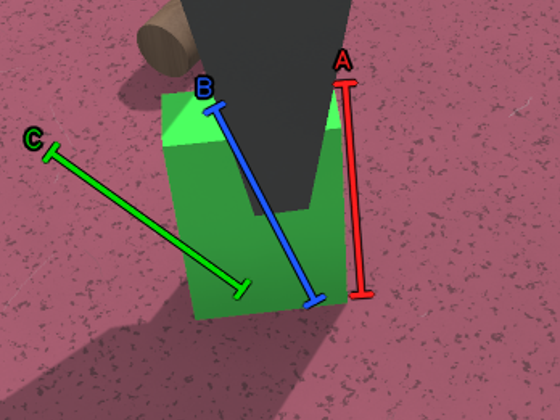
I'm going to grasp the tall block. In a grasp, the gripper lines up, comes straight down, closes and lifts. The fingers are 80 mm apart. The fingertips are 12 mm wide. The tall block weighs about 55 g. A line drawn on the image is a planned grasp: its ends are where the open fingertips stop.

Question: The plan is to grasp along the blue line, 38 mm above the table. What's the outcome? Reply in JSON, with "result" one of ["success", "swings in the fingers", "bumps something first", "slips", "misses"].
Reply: {"result": "success"}
